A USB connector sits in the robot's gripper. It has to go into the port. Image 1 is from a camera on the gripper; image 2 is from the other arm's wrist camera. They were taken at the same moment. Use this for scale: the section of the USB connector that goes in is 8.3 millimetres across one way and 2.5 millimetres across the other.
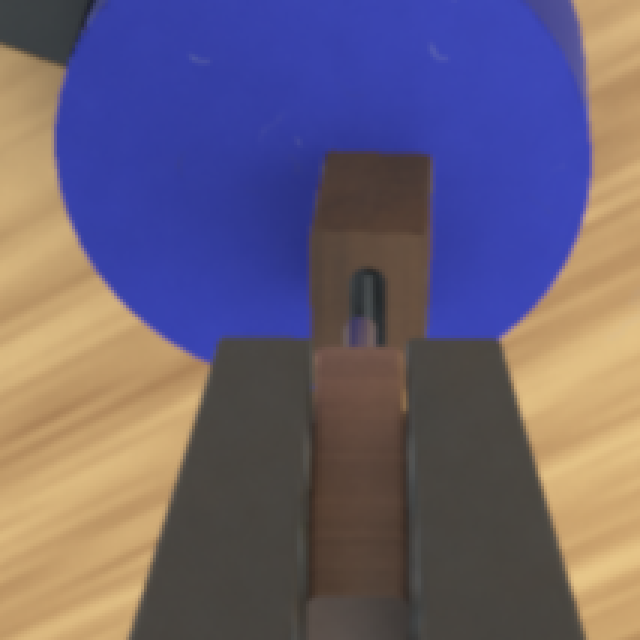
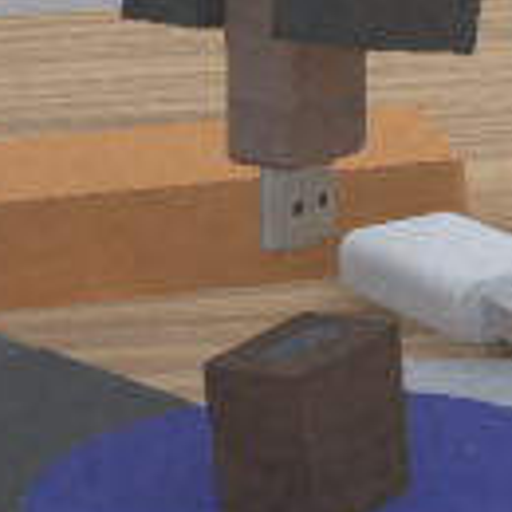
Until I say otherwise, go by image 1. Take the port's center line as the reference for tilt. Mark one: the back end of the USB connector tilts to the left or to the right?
right
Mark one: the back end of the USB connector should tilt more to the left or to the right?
left
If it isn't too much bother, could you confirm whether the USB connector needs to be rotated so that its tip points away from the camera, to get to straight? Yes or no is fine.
No
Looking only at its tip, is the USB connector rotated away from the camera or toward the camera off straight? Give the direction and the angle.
Away from the camera, 4°
